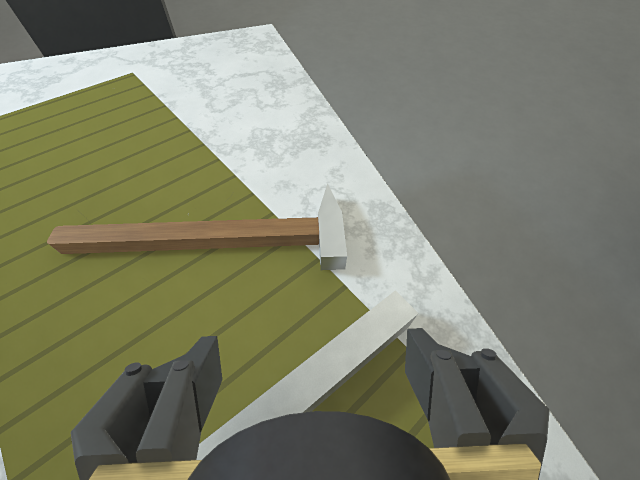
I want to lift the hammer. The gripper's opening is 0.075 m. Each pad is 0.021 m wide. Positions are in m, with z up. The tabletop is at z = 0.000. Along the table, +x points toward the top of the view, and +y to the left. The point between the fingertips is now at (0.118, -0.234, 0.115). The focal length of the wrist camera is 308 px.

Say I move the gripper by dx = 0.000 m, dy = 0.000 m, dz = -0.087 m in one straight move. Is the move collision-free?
No.

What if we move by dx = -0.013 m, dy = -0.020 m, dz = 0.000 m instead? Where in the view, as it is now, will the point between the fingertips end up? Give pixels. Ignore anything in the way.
(366, 390)

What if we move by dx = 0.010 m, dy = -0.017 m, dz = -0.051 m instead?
(344, 361)
